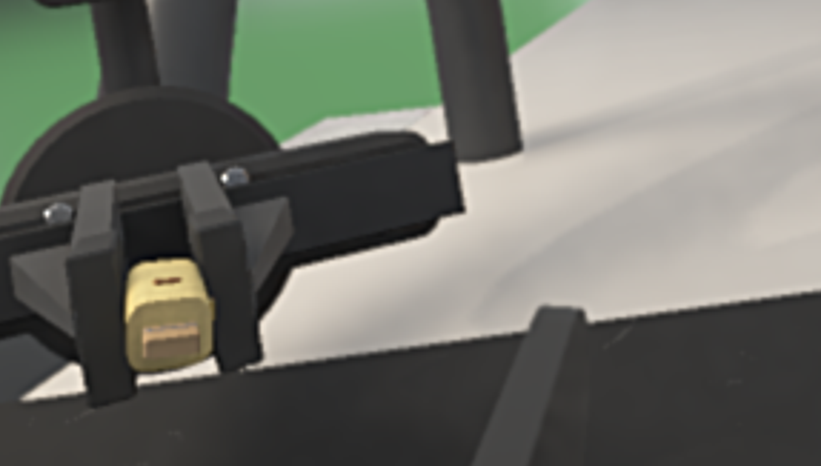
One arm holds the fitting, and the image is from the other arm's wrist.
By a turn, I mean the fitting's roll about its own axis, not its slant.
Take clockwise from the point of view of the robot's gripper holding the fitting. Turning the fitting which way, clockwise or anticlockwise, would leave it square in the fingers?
Clockwise
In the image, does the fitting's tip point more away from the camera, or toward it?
Toward
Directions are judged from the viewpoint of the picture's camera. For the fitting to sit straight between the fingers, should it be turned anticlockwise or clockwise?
Anticlockwise
